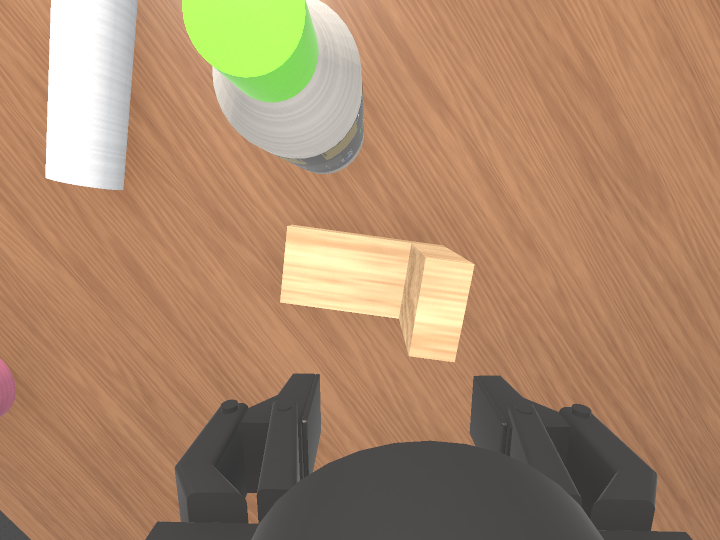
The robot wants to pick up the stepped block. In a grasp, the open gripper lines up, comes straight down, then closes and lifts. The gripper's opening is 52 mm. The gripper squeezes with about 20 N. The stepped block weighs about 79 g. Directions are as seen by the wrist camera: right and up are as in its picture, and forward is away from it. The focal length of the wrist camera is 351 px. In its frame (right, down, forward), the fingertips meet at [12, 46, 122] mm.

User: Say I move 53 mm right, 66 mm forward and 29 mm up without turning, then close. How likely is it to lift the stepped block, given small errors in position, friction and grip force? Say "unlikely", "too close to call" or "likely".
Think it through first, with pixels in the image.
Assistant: Open fingertips: [433, 301] and [531, 302]
Their height above the table: 51 mm
Way in: a finger hits the stepped block at [441, 291].
Answer: unlikely

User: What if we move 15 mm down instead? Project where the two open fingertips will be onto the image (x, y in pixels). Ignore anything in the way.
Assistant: [319, 445] and [469, 447]

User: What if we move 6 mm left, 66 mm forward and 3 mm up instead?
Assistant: [324, 350] and [421, 351]
